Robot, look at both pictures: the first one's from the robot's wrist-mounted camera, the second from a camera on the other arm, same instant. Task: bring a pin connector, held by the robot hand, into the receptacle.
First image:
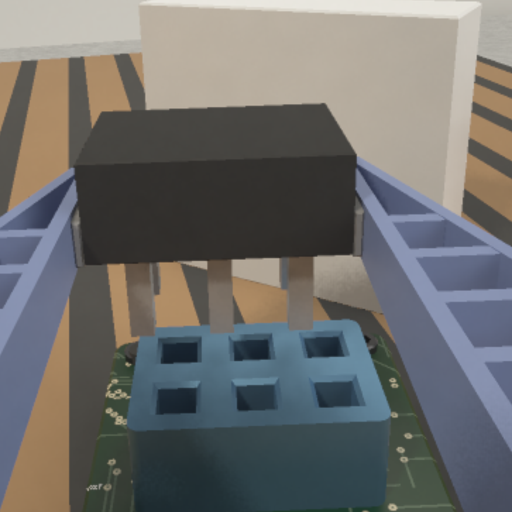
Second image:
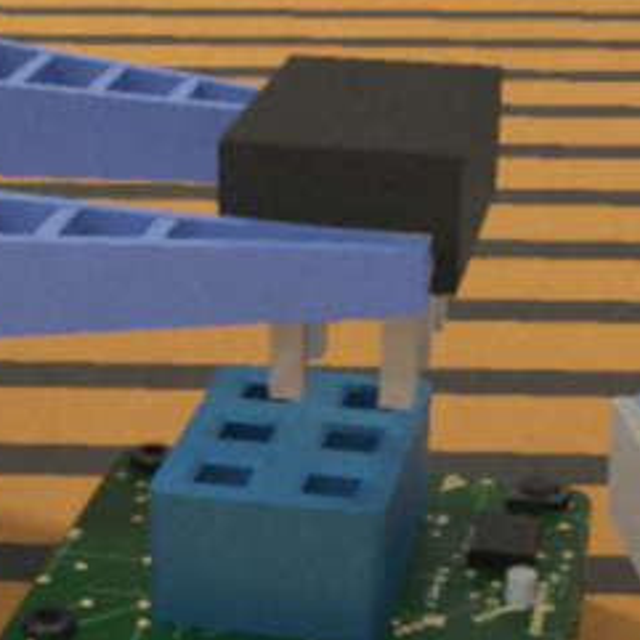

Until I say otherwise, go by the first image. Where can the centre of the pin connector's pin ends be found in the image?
(221, 305)

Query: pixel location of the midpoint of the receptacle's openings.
(253, 369)

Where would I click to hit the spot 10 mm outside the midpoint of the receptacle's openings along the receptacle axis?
(252, 314)

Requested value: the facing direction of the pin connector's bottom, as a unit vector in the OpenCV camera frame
[0.03, 0.93, 0.36]

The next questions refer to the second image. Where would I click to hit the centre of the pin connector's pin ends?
(361, 357)

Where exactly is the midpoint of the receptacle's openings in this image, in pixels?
(298, 432)

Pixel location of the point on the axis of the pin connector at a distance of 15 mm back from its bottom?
(365, 231)

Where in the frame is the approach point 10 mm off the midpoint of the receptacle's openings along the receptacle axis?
(299, 350)

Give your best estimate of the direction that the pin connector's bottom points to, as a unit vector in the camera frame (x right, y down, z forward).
[0.00, 0.91, 0.41]

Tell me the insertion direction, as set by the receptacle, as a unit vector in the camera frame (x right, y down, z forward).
[0.00, 0.91, 0.41]

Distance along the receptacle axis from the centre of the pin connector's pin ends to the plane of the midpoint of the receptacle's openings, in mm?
8 mm

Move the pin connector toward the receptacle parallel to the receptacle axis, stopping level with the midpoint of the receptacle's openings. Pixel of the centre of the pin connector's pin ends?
(359, 421)

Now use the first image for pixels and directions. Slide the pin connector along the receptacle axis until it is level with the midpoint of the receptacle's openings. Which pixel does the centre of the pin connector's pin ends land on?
(222, 347)

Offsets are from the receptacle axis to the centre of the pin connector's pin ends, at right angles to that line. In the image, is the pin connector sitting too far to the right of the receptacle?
No

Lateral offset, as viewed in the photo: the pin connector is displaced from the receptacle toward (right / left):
Left

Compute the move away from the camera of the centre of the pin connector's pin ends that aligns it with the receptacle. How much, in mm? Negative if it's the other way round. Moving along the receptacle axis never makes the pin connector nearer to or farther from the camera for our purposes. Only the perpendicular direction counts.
-6

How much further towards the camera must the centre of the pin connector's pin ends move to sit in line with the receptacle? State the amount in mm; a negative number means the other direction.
6

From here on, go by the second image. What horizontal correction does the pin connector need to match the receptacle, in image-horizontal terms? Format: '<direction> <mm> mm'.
left 7 mm

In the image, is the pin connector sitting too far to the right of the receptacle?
Yes
